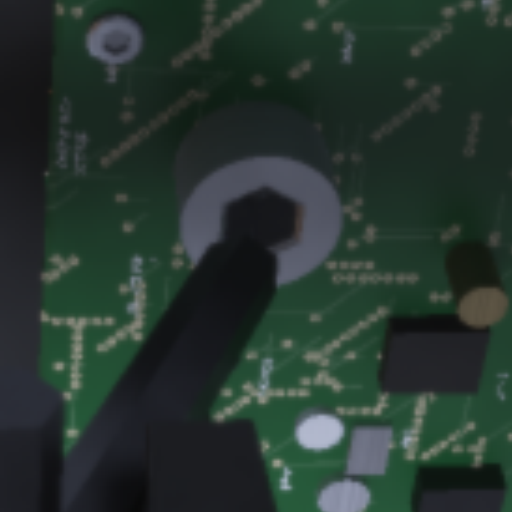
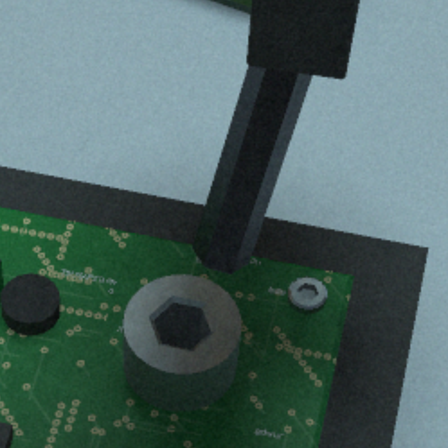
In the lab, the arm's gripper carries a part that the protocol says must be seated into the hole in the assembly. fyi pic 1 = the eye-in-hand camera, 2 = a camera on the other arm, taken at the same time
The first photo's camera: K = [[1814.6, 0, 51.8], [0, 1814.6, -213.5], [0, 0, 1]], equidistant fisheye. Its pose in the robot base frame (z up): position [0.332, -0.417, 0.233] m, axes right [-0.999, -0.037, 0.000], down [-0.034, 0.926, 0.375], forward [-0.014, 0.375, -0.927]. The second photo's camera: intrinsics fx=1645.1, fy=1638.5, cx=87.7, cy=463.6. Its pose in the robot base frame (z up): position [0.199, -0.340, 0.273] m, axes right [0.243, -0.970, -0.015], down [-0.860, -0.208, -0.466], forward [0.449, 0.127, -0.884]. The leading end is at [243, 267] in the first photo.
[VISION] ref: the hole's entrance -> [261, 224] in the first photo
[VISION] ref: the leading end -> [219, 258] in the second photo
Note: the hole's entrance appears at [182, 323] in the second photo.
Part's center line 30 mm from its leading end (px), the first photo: [127, 454]
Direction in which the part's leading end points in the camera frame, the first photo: [0.36, -0.21, 0.91]
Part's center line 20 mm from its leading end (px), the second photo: [265, 115]
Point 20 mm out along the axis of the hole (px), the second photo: [188, 228]
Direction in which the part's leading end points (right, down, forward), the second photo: [-0.20, 0.72, 0.67]
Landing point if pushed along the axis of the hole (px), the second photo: [214, 309]
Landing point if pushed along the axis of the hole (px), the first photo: [232, 192]

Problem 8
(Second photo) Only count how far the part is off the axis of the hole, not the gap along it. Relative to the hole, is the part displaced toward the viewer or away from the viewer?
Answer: Away from the viewer

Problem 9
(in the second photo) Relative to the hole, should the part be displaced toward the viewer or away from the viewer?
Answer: Toward the viewer

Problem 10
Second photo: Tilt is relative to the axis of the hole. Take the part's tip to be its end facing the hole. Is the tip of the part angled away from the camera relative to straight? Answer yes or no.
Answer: no

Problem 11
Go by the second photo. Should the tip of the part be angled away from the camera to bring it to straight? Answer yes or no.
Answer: yes

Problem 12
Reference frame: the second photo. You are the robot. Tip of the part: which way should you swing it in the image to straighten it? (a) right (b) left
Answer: a

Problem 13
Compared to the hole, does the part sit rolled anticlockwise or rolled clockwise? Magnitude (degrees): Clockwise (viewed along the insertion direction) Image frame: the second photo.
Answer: Anticlockwise, 2.1 degrees

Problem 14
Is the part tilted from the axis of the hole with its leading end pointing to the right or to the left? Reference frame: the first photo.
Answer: Right

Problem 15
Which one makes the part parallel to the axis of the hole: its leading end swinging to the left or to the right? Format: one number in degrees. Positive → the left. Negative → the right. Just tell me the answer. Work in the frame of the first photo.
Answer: 19.1
